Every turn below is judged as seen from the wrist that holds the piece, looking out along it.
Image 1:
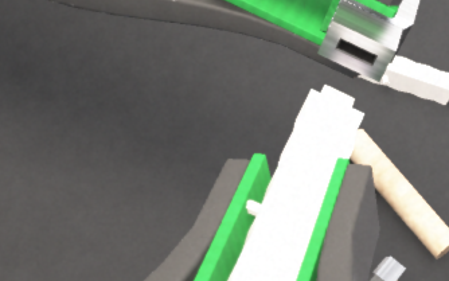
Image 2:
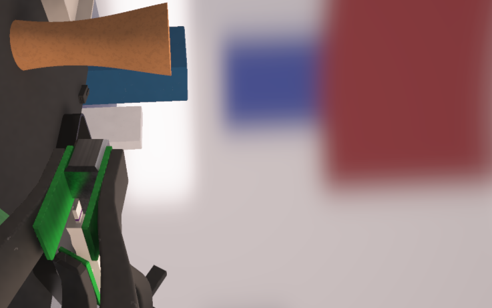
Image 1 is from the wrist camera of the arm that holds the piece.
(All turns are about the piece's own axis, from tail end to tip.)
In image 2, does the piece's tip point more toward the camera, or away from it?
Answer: Toward
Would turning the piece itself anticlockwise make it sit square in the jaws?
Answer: Yes
